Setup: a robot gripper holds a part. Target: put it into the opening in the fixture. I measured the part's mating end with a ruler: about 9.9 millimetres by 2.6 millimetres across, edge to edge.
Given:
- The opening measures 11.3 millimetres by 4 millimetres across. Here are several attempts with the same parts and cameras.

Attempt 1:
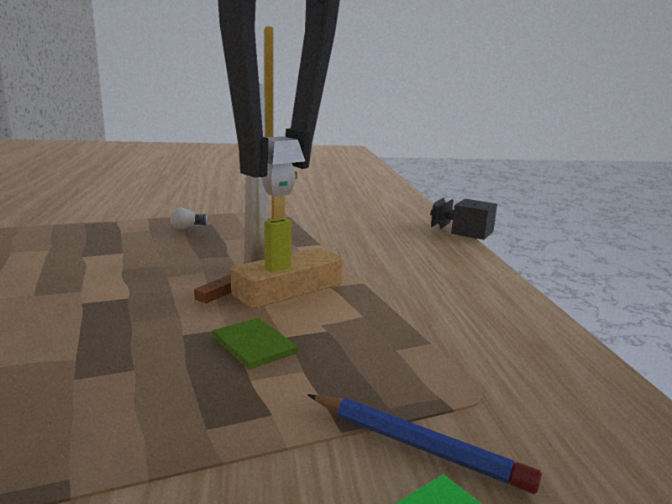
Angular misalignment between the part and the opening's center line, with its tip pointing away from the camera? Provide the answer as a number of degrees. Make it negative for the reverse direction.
0
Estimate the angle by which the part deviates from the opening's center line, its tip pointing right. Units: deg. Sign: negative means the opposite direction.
0
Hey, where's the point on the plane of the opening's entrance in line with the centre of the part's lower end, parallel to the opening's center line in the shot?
[278, 221]
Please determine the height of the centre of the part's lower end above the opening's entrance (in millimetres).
1.9 mm

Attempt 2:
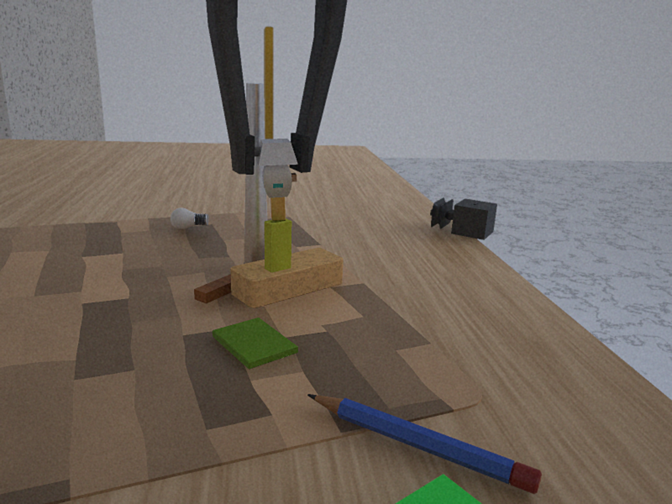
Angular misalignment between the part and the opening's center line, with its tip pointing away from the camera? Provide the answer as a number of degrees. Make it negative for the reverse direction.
0
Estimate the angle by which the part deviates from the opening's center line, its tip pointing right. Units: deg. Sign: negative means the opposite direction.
2
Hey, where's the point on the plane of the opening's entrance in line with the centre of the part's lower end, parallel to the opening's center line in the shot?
[278, 220]
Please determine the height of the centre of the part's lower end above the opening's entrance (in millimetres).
0.4 mm

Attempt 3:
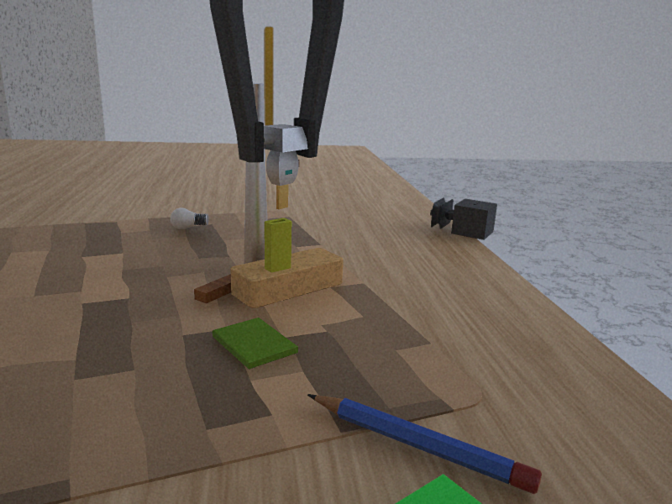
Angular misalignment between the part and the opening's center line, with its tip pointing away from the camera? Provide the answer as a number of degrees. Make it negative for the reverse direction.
0
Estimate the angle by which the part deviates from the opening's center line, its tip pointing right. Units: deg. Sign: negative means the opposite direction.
0
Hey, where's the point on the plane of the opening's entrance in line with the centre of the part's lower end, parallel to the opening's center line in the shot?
[282, 222]
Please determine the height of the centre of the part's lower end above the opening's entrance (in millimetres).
10.6 mm

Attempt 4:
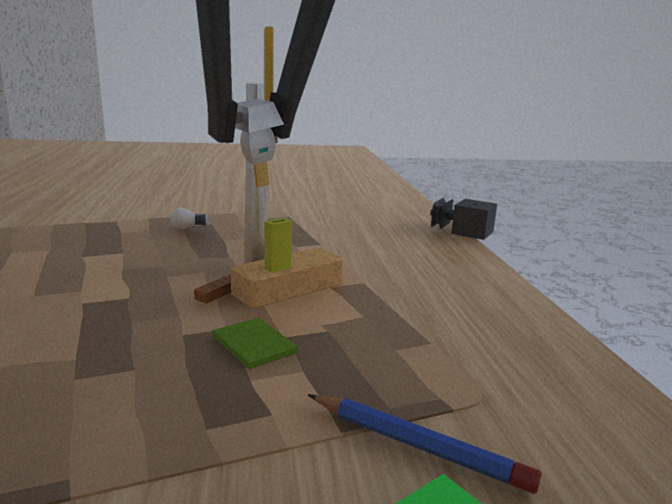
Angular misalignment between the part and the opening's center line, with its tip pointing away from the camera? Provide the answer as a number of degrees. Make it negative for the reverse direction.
7
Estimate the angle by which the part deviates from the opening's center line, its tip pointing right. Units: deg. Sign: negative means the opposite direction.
6
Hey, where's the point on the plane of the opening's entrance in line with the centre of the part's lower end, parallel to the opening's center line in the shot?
[263, 223]
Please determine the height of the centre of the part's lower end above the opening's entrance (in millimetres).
26.2 mm

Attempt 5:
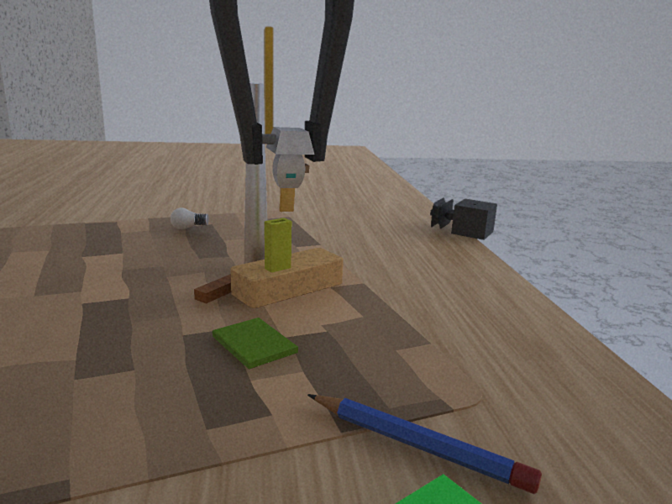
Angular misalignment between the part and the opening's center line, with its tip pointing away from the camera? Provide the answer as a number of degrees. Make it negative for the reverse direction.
0
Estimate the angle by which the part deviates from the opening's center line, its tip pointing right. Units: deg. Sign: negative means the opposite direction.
-2
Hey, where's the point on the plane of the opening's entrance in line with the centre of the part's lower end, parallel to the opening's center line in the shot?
[286, 224]
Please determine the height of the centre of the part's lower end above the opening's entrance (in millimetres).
9.5 mm

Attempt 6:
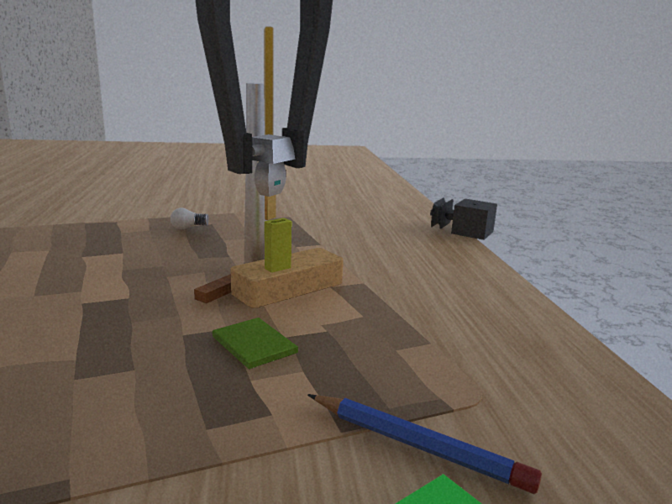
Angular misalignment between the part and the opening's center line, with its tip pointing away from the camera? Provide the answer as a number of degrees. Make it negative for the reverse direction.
0
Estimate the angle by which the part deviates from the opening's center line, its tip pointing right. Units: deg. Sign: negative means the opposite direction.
0
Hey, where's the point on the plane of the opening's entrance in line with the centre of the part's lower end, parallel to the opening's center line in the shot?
[270, 223]
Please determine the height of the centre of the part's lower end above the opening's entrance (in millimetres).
3.8 mm

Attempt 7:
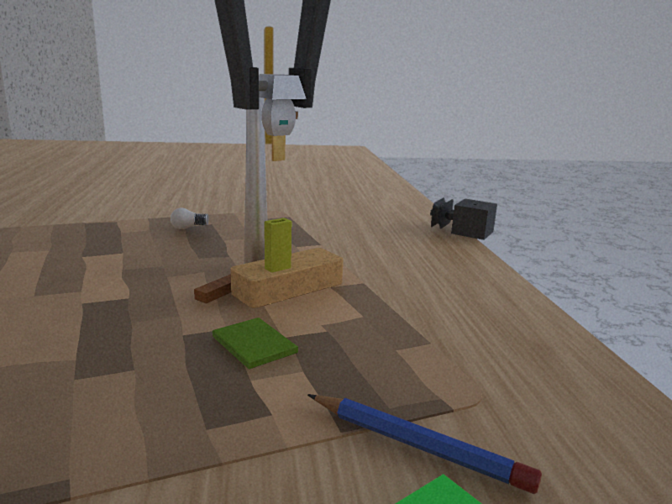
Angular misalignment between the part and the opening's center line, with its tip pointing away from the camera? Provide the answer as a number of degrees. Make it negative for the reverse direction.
0
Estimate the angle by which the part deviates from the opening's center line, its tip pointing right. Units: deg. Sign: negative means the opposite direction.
0
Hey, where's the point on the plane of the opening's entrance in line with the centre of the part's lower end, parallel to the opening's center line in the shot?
[278, 220]
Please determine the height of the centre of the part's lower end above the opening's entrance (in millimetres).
42.2 mm
